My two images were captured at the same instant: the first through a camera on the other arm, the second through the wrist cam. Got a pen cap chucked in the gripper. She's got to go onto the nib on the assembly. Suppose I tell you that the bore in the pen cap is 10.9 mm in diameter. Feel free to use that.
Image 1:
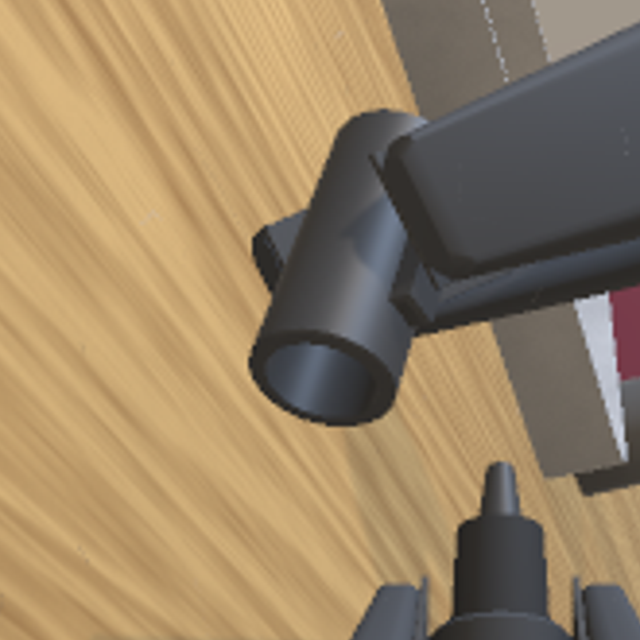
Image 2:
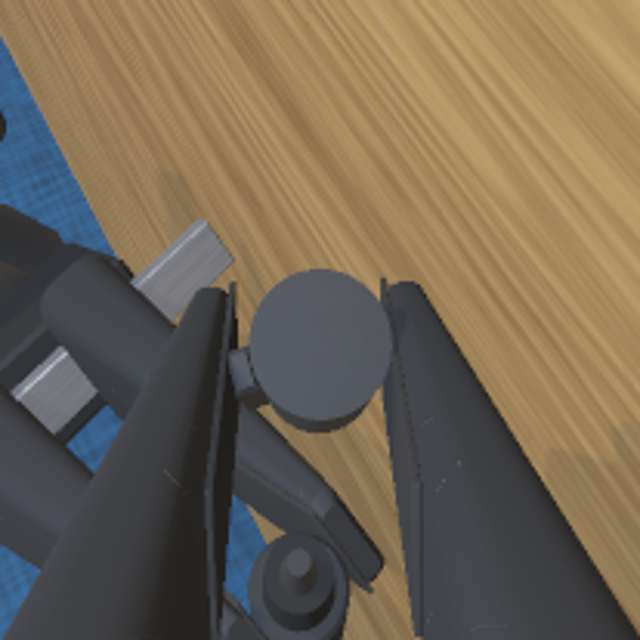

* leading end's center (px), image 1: (321, 381)
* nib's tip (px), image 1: (500, 468)
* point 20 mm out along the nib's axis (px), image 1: (500, 301)
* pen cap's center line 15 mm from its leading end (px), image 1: (360, 267)
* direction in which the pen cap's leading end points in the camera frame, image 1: [-0.17, 0.68, -0.71]
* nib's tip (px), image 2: (298, 562)
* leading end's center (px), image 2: (318, 371)
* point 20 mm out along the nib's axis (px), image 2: (298, 523)
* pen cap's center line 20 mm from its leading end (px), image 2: (319, 354)
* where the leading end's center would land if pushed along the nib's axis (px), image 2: (318, 378)
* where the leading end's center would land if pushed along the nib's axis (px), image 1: (318, 407)
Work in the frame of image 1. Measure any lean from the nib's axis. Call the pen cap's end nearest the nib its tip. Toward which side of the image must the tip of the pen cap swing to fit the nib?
Right
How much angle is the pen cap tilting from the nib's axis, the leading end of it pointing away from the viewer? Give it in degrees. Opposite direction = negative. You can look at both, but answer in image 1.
-8
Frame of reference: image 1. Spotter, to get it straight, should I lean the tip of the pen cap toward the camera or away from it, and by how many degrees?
Away from the camera, 8°
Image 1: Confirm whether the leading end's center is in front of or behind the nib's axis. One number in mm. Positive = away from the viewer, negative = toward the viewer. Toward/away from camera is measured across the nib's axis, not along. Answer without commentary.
-11.4
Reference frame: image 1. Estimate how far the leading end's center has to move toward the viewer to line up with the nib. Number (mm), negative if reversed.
-11.4
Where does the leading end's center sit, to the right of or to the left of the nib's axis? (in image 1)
left
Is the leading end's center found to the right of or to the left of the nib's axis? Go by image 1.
left
